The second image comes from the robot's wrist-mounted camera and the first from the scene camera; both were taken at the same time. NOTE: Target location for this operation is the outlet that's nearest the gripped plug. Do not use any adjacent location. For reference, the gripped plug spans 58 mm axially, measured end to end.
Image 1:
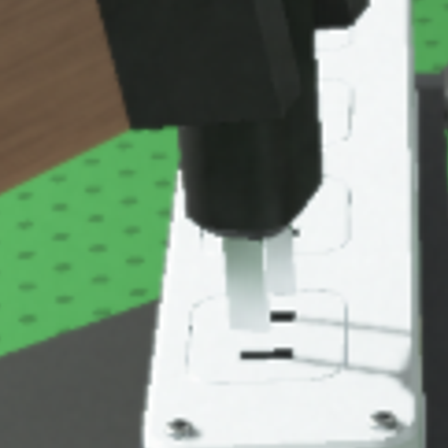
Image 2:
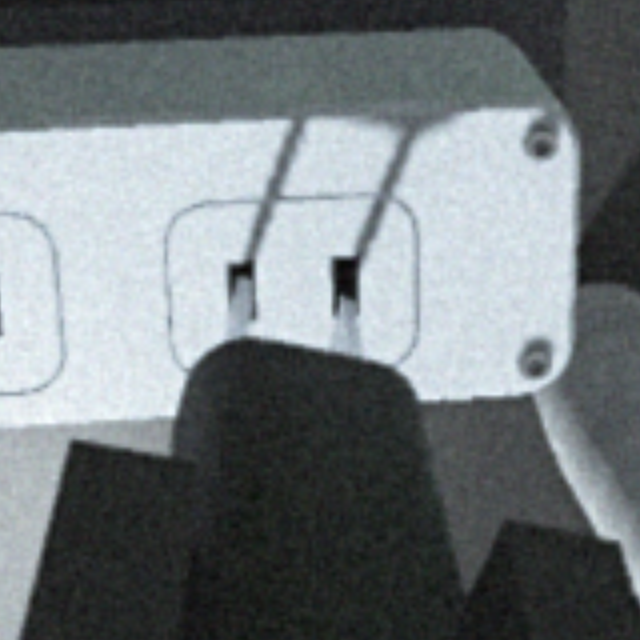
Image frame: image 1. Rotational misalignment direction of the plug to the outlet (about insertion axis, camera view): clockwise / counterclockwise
clockwise
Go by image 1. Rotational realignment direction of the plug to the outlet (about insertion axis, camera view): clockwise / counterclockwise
counterclockwise
